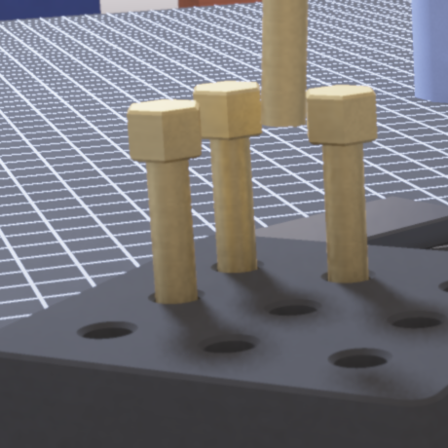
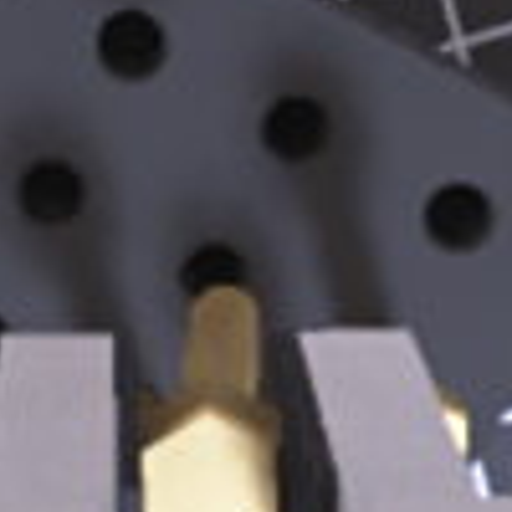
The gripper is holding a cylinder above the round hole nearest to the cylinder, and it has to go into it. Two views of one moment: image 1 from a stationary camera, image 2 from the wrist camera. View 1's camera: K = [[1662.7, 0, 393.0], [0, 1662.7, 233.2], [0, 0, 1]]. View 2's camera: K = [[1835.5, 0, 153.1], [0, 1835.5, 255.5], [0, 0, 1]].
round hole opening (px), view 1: (292, 307)
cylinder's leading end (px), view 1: (283, 123)
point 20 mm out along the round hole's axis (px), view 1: (285, 166)
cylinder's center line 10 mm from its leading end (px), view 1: (284, 48)
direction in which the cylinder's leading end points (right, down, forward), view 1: [-0.03, 0.98, 0.21]
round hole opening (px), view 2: (214, 278)
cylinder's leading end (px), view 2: (225, 318)
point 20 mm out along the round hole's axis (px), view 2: (223, 331)
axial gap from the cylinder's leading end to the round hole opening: 26.3 mm
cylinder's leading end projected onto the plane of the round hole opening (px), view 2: (214, 249)
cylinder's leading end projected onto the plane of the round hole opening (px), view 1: (293, 313)
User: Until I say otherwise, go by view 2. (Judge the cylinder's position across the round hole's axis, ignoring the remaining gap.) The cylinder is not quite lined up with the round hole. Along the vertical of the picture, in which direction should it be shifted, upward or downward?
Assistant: Downward
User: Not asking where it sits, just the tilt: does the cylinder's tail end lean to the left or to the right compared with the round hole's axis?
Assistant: left
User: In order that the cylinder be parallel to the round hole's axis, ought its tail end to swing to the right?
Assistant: yes
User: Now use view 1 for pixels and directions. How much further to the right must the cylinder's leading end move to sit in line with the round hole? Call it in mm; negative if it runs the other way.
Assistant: 0.0
